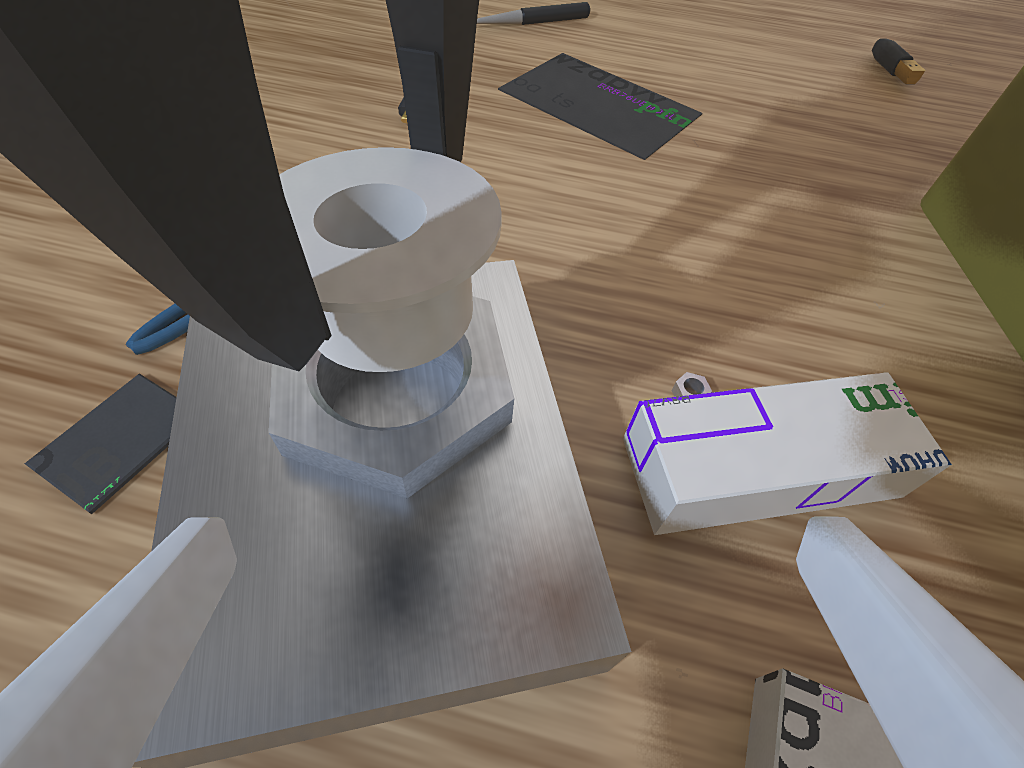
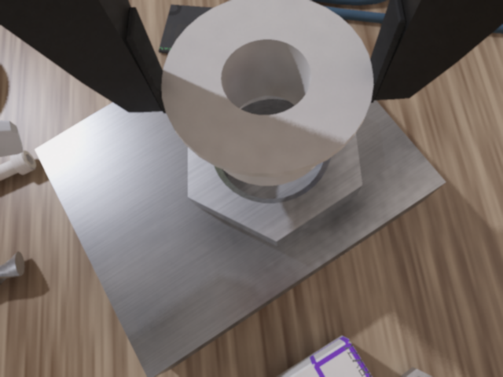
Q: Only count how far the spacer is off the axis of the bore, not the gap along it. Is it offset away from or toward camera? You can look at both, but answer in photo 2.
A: Toward

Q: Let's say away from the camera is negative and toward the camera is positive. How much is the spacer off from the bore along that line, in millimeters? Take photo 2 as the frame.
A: +2.5 mm

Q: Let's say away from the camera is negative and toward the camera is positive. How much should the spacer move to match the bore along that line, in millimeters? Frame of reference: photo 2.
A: -2.5 mm

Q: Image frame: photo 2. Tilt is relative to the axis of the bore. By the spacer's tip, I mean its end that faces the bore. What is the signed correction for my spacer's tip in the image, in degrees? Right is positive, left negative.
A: 2.8°

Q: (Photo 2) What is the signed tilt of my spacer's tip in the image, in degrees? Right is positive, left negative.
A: -2.8°

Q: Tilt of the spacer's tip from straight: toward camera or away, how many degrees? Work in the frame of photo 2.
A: Toward, 3.2°

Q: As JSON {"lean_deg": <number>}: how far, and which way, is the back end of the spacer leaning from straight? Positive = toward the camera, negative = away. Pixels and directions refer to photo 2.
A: {"lean_deg": -3.2}
